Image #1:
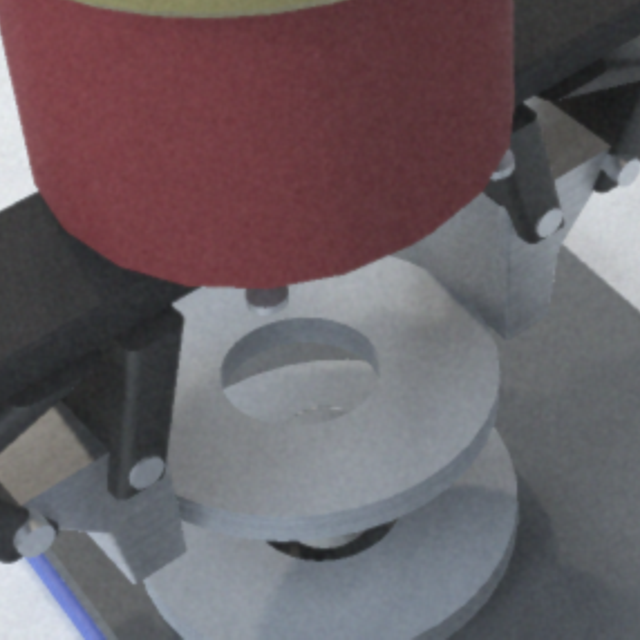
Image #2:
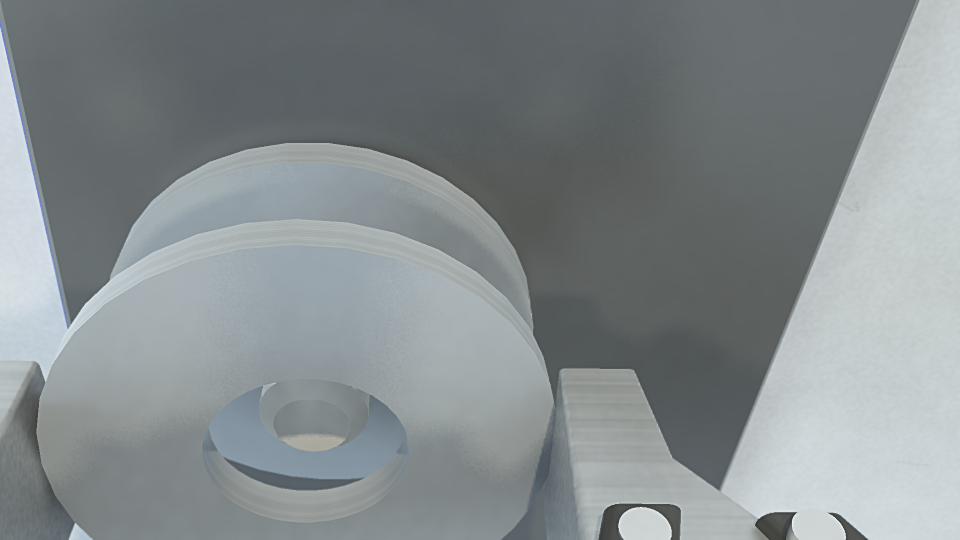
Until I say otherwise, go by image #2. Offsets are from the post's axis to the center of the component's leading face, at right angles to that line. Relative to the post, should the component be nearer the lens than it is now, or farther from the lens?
Farther
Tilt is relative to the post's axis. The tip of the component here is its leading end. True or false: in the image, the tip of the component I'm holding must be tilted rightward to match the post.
True
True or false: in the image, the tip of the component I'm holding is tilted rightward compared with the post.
False
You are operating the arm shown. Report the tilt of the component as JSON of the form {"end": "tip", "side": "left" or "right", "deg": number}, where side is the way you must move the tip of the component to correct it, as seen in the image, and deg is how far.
{"end": "tip", "side": "right", "deg": 4}
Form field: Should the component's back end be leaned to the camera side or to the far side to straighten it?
The back end should be leaned 3° to the far side.
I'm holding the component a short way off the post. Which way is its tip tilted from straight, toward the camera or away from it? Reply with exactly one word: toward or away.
away
